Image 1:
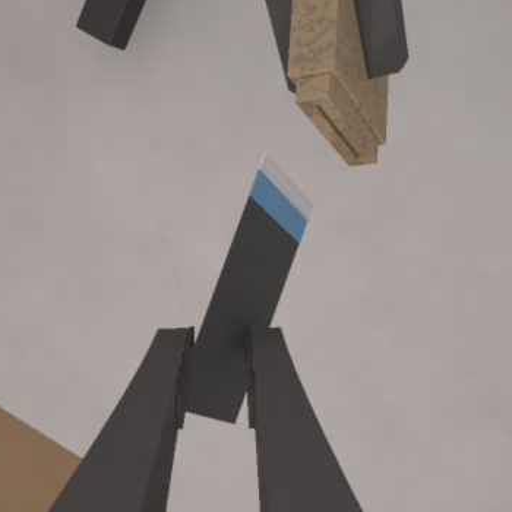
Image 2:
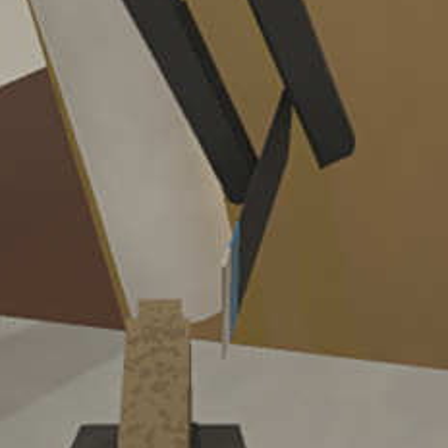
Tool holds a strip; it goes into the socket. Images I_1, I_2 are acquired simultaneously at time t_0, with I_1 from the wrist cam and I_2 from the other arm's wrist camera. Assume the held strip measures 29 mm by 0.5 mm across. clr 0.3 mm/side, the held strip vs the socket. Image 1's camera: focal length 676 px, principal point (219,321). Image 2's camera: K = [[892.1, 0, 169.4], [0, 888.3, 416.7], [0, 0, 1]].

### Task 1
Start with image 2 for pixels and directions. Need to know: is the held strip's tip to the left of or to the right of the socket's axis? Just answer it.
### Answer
right
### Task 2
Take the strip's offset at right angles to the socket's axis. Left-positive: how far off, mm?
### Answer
-10.5 mm
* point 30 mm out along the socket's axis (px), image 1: (333,266)
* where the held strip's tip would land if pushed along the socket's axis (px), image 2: (223,358)
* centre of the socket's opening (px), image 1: (340,136)
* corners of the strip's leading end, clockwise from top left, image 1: (265,153), (267,153), (312,204), (310,204)
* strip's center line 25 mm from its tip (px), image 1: (253,283)
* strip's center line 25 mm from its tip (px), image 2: (256,216)
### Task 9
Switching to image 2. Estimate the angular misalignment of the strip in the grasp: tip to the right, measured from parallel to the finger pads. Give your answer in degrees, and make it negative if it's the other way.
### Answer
-20.2
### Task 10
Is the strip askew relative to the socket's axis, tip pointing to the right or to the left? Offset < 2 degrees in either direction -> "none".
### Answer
left
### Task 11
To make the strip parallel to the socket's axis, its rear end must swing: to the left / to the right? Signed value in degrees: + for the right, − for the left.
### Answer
-15.2
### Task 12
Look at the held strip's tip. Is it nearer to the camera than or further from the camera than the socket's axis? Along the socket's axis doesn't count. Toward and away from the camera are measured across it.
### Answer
nearer
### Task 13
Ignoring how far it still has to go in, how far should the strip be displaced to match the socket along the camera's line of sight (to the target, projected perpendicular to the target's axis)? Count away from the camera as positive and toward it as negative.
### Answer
+1.9 mm
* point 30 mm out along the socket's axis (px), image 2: (169,244)
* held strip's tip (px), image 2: (223,316)
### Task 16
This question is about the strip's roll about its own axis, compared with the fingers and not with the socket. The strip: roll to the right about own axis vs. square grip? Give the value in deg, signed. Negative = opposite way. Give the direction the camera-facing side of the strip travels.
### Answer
27.6
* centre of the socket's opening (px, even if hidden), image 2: (164,364)
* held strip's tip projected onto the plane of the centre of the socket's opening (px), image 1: (293,139)
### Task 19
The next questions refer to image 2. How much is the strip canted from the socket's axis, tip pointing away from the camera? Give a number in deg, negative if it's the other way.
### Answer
5.0
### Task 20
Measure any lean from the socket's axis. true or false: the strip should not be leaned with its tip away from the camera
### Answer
true
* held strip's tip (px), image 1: (290,180)
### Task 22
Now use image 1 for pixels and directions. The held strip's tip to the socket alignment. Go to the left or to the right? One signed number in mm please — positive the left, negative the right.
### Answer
-10.4
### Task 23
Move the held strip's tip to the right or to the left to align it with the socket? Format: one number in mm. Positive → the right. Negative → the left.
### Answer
10.4
